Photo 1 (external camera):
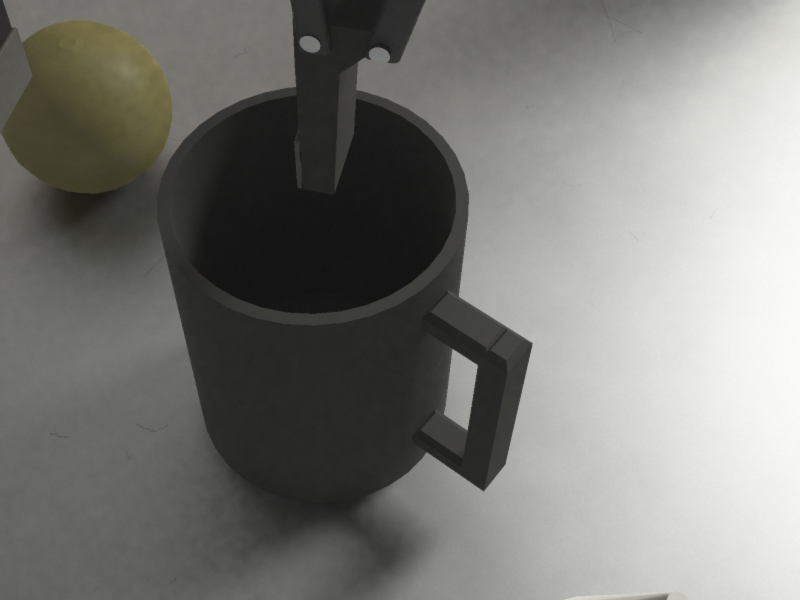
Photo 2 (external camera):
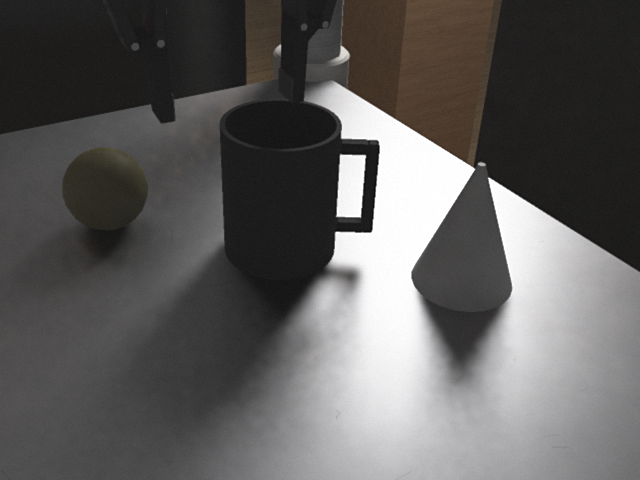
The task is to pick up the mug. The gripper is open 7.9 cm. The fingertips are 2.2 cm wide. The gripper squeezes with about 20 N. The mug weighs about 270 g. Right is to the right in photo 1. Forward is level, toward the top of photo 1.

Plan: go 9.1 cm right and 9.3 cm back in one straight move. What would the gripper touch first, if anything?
Nothing
